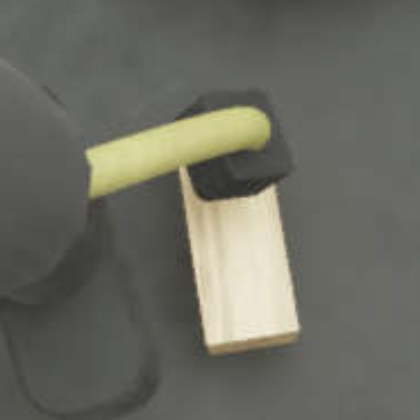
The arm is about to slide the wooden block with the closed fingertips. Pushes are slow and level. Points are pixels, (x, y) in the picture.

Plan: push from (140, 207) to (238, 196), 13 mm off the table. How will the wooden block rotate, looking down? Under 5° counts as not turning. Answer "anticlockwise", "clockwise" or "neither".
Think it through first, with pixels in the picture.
In the picture, it goes mostly right.
The center of mass is at (235, 235).
The push's line passes above the center of mass.
Pushing right, above the center of mass, turns it clockwise.
Answer: clockwise
